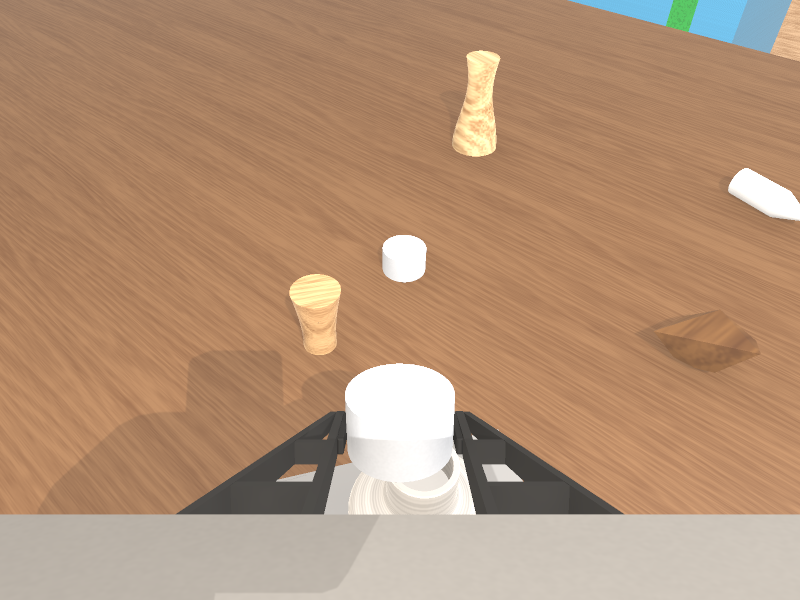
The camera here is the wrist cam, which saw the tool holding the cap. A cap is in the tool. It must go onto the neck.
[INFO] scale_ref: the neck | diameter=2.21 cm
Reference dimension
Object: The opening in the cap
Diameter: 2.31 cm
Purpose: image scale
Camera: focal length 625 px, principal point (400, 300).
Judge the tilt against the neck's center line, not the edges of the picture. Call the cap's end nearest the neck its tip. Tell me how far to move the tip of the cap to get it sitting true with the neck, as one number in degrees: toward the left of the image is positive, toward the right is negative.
2°
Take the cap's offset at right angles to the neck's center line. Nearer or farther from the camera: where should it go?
farther
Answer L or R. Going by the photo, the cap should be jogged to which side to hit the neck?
R
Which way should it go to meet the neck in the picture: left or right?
Right
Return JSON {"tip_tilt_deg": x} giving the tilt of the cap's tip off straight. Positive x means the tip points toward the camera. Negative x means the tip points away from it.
{"tip_tilt_deg": 16}
